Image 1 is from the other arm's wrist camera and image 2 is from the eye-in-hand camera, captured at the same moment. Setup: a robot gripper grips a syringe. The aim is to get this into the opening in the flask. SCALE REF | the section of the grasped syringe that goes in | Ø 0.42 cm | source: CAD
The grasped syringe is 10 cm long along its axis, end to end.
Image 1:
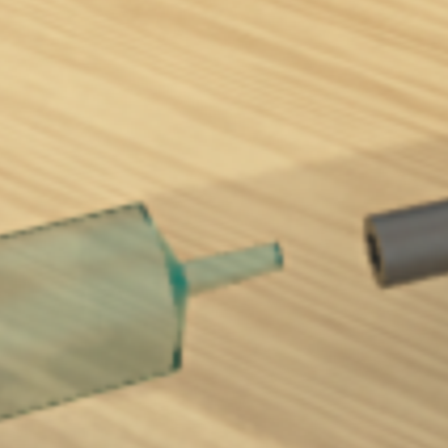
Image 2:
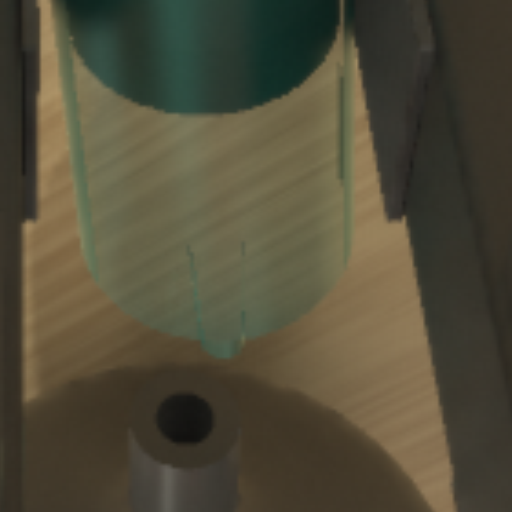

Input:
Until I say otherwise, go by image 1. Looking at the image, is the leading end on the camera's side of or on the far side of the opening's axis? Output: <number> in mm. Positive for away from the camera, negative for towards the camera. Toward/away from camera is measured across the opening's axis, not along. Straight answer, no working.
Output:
1.9
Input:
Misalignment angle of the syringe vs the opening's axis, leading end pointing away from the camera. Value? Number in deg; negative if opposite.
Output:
2.3
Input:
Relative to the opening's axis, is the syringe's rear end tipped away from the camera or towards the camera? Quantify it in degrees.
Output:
2.3° towards
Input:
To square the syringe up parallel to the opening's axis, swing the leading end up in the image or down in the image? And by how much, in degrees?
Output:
2.2° down
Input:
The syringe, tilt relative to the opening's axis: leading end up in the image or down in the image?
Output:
up
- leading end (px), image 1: [279, 255]
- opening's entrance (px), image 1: [374, 252]
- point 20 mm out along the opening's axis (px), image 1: [206, 288]
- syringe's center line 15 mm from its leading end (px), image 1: [153, 287]
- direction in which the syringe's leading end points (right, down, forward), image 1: [0.94, -0.19, 0.30]
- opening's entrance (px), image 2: [185, 418]
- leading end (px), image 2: [222, 339]
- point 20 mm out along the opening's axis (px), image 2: [187, 266]
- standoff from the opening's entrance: 10.8 mm
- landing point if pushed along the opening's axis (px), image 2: [219, 418]
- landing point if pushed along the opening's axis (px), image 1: [367, 236]
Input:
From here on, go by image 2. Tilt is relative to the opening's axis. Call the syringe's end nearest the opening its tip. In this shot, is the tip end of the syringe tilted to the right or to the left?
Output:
It's tilted to the right.
